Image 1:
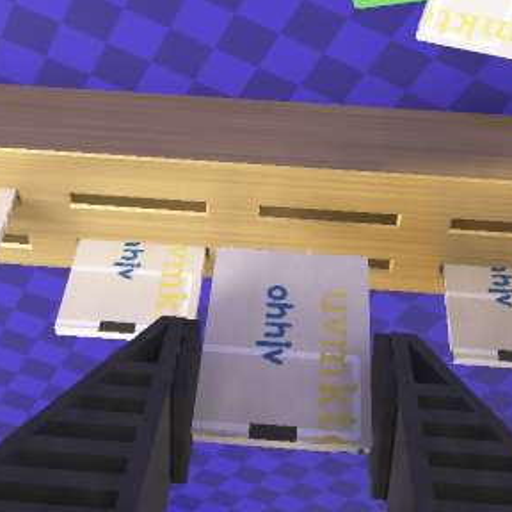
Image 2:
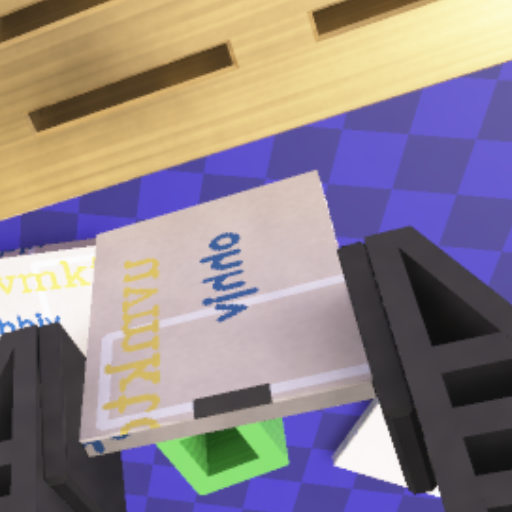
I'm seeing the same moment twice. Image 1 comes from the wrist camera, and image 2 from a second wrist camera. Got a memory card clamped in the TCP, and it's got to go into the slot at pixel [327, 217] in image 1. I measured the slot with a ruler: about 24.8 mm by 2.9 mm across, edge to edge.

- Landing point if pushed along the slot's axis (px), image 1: [296, 180]
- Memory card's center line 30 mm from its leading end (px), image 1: [281, 430]
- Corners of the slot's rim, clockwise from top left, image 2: [27, 114], [226, 44], [233, 66], [36, 134]
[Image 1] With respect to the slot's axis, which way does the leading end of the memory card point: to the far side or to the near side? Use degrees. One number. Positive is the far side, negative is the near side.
0
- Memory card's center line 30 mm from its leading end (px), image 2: [220, 404]
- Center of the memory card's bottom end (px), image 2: [205, 210]
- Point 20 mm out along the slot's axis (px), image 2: [122, 176]
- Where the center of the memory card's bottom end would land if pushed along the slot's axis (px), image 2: [199, 137]
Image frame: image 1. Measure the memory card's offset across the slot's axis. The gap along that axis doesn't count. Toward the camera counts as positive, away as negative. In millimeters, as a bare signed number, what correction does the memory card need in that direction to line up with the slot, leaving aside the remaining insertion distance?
-9.0
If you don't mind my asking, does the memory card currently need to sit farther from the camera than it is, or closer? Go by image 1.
farther
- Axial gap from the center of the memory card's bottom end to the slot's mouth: 16.4 mm
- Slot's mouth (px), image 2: [127, 91]
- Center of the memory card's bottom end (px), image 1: [292, 255]
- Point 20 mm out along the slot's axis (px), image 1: [325, 310]
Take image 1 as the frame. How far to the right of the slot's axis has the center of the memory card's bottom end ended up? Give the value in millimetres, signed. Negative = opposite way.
-5.7
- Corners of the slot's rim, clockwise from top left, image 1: [259, 207], [398, 216], [396, 227], [258, 218]
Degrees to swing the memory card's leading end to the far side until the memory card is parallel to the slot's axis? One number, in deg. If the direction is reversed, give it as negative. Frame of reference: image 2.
0
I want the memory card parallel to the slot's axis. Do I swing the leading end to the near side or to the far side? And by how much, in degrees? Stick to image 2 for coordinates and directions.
0°
